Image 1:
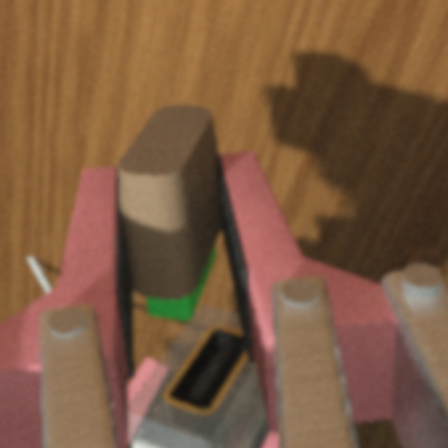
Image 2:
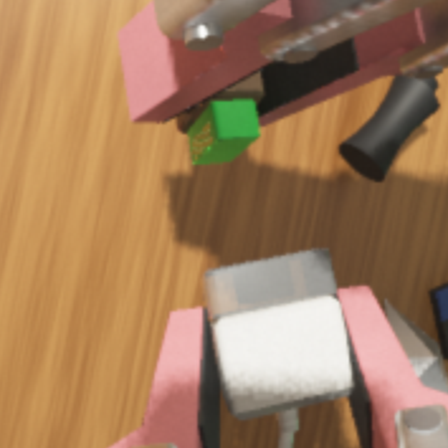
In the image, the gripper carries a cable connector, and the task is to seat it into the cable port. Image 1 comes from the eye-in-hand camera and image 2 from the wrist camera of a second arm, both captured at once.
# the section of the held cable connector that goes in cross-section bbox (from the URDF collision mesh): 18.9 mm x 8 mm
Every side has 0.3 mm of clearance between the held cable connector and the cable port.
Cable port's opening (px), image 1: [211, 367]
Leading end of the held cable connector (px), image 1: [184, 283]
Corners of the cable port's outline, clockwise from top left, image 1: [214, 327], [253, 339], [207, 412], [166, 397]
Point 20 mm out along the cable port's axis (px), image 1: [201, 283]
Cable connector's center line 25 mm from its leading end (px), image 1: [170, 162]
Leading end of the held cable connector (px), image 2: [224, 151]
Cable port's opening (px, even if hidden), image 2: [258, 264]
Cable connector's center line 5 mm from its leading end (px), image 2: [220, 125]
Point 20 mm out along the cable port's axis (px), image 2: [237, 157]
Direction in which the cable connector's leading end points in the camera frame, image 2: [0.18, 0.98, -0.09]
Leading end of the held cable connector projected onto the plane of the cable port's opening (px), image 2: [246, 266]
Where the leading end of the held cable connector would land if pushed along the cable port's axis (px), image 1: [196, 371]
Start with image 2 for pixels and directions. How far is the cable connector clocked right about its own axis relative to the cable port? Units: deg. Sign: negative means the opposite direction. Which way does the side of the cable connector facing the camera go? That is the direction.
+12.9
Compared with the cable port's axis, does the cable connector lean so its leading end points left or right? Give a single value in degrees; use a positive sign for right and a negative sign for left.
-1.2
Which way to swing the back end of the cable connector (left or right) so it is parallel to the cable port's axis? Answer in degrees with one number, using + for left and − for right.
+1.2
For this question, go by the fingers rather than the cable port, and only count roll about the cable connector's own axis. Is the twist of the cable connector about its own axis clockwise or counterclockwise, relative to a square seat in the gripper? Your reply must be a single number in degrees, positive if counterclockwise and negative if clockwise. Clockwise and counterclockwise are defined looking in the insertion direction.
-20.5
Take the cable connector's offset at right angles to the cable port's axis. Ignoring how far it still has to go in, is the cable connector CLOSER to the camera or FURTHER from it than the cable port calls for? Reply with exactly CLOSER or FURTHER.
CLOSER
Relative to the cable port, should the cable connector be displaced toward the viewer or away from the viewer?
Away from the viewer
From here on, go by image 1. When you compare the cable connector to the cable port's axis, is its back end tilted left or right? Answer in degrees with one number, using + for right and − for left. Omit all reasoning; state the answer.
+1.0
